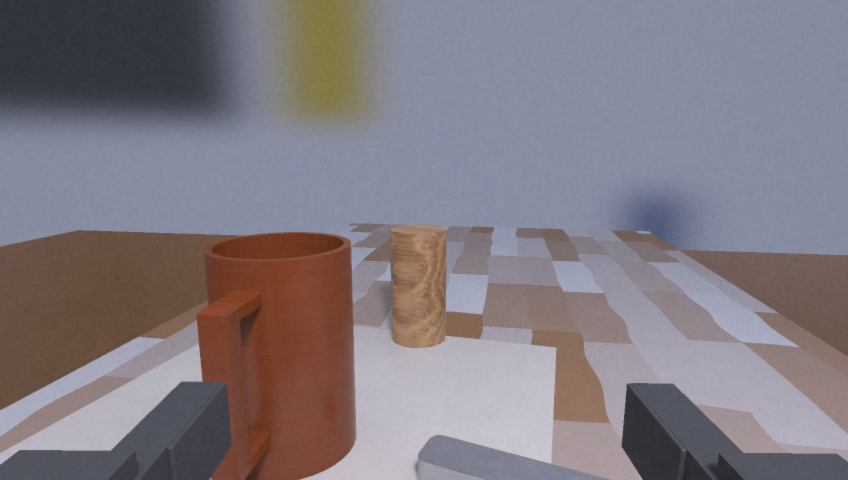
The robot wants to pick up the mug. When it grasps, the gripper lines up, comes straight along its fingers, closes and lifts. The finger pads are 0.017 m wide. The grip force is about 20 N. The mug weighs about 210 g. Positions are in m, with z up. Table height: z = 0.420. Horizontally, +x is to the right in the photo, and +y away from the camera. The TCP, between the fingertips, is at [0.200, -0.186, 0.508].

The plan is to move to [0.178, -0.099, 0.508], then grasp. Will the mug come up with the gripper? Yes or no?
No

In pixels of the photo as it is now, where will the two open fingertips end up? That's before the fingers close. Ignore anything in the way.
[257, 301] and [488, 301]

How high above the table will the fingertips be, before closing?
0.088 m

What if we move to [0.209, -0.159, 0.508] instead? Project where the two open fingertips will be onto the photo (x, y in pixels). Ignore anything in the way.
[295, 364] and [618, 365]

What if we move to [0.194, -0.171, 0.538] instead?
[220, 280] and [588, 281]

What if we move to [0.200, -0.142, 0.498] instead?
[281, 371] and [569, 372]

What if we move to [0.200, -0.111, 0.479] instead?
[306, 381] and [544, 381]

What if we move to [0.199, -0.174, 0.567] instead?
[229, 167] and [623, 168]

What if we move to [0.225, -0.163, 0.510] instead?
[346, 366] and [680, 367]
